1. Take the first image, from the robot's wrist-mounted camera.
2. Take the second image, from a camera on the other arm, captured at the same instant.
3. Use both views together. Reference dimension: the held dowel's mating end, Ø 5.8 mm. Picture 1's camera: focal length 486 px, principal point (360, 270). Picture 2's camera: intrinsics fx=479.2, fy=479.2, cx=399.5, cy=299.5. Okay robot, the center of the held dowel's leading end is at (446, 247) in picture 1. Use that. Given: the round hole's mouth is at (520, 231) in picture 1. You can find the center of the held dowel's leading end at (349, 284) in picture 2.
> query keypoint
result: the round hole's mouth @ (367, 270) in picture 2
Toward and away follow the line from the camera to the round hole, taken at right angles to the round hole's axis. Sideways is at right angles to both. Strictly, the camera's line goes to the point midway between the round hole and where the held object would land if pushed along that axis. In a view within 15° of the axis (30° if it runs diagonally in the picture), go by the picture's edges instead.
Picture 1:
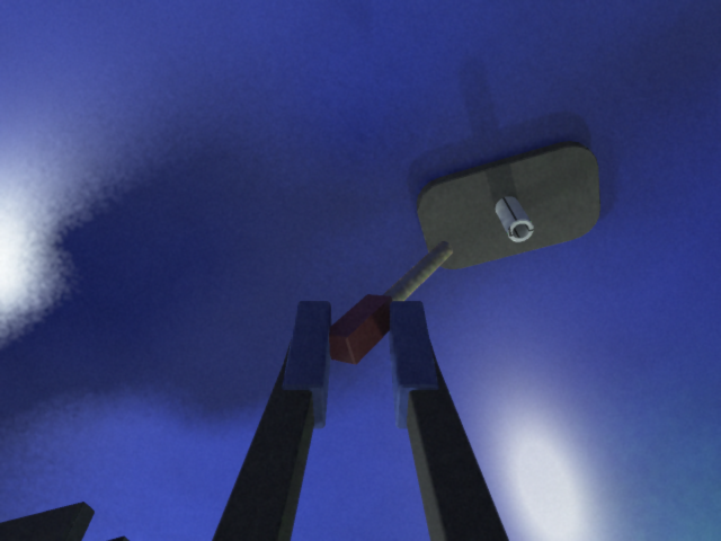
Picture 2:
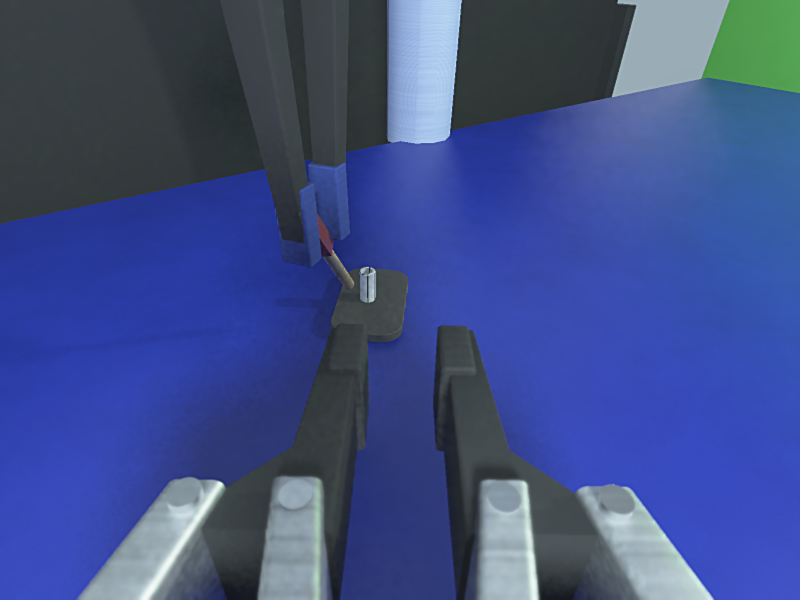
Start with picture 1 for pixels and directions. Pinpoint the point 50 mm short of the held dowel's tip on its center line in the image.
(365, 324)

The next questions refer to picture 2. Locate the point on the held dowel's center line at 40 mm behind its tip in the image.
(324, 249)

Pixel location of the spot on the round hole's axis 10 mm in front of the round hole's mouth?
(367, 256)

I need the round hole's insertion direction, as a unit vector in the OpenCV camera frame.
[-0.03, 0.82, 0.57]

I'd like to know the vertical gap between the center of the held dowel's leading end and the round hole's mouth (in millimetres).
7 mm

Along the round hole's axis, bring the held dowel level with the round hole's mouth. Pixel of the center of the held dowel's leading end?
(349, 296)

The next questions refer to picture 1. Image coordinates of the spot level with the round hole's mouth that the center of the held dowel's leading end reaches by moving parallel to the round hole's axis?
(443, 237)

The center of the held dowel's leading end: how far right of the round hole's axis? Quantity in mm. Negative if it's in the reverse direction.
-26

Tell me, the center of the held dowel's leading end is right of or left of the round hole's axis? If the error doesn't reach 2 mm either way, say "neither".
left

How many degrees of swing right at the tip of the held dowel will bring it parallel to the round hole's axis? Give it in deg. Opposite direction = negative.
-31

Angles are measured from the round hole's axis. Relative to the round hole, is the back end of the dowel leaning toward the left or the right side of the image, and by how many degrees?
Toward the left side, 31 degrees

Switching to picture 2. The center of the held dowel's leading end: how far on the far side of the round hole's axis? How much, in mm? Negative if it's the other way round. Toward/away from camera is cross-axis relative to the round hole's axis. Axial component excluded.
-26

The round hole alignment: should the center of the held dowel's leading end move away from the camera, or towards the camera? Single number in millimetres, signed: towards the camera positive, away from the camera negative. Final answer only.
-26
